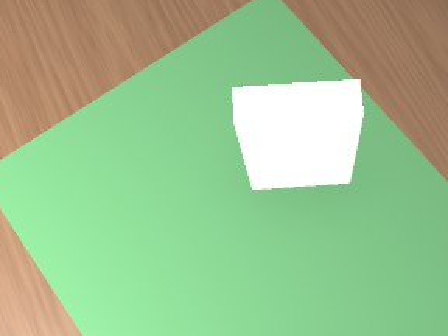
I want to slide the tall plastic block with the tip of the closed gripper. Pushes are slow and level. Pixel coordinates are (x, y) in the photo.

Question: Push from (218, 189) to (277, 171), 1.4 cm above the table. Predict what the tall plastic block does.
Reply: It slides along with almost no turn.
